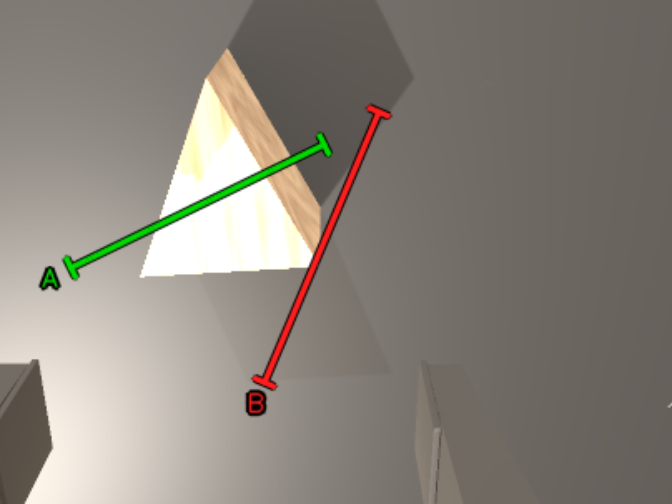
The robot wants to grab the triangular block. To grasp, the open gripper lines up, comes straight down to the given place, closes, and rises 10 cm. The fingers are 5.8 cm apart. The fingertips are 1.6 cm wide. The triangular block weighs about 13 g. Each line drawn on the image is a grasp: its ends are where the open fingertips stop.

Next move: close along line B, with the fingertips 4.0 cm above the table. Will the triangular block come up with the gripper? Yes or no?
No
